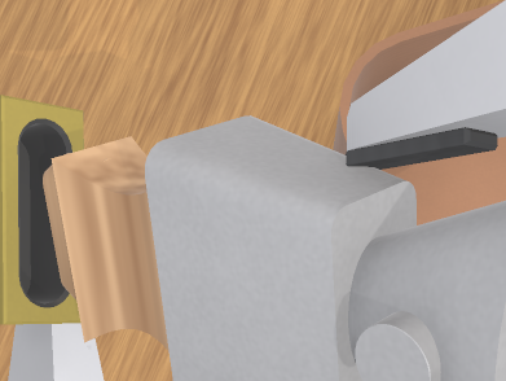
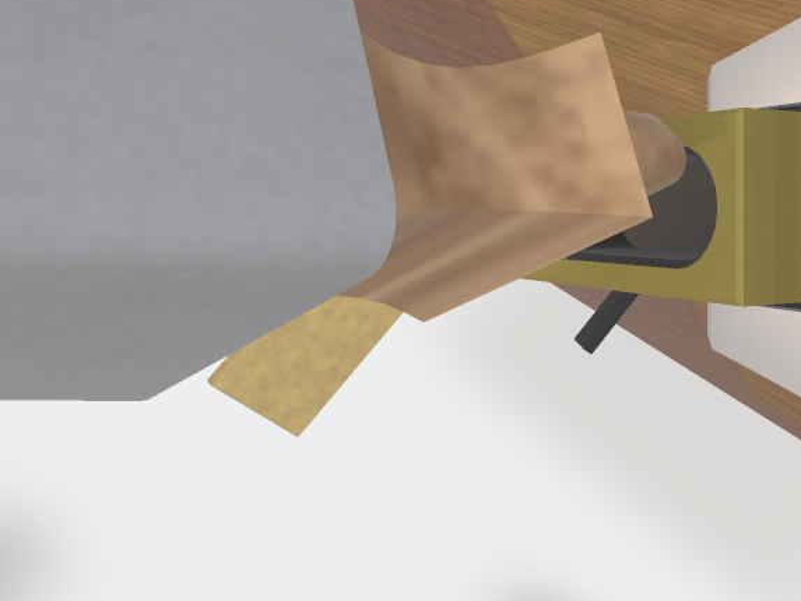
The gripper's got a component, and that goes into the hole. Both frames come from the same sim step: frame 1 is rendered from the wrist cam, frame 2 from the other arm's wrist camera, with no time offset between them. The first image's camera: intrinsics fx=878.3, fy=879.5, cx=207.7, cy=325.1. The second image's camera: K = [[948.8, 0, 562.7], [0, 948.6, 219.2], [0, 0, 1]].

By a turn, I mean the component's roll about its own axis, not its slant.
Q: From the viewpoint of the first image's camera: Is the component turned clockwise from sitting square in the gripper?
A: no
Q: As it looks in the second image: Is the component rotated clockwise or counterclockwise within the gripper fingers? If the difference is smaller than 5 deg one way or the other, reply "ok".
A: counterclockwise
